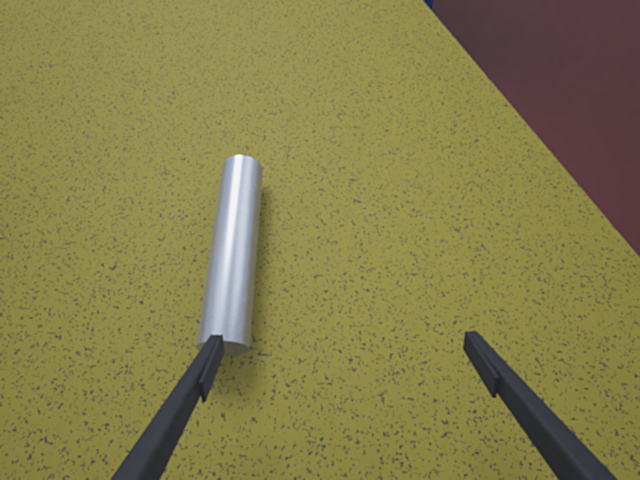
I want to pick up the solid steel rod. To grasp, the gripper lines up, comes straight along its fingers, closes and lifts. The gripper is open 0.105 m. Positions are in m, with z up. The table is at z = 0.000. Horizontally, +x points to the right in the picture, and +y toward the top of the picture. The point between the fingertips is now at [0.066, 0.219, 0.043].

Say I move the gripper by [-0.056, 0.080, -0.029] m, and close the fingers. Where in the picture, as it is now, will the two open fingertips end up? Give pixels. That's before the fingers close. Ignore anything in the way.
[158, 227] and [331, 225]

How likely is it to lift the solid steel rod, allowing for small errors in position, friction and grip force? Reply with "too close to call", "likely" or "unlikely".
likely

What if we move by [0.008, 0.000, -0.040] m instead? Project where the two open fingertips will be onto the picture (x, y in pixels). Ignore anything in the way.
[255, 366] and [455, 364]

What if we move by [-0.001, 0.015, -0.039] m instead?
[239, 337] and [434, 335]
